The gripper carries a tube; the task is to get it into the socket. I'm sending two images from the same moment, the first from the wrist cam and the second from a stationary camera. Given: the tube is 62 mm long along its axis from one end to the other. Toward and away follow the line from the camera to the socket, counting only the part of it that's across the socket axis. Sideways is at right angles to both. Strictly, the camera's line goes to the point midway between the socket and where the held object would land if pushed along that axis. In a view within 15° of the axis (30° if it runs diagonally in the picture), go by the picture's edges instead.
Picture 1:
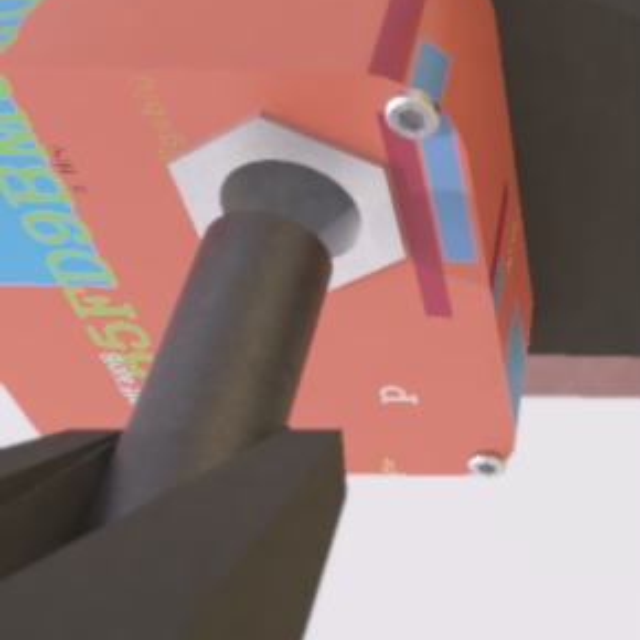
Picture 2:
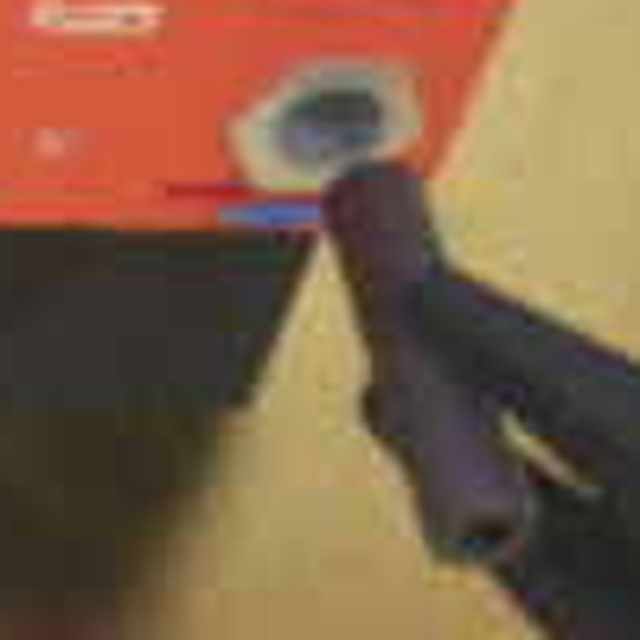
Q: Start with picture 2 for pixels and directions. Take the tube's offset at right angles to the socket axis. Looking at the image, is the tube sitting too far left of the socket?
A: No

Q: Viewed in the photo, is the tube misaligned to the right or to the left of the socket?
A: Right

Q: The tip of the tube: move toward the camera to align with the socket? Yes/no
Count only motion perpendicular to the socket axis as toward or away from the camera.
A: yes

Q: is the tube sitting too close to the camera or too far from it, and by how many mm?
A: too far from the camera, 2.6 mm
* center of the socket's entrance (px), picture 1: (291, 213)
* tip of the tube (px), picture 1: (268, 256)
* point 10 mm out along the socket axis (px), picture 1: (273, 267)
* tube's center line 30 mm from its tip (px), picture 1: (198, 458)
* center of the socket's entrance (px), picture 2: (328, 130)
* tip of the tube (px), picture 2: (370, 193)
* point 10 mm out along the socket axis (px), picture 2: (343, 179)
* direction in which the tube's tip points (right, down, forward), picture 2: [-0.11, -0.72, 0.68]
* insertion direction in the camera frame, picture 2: [-0.10, -0.73, 0.68]
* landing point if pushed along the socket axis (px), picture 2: (351, 135)
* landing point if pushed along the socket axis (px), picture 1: (290, 191)

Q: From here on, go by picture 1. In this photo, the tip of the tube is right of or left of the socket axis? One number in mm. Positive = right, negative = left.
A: -1.0

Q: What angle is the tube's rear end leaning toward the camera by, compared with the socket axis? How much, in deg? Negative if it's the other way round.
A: 0
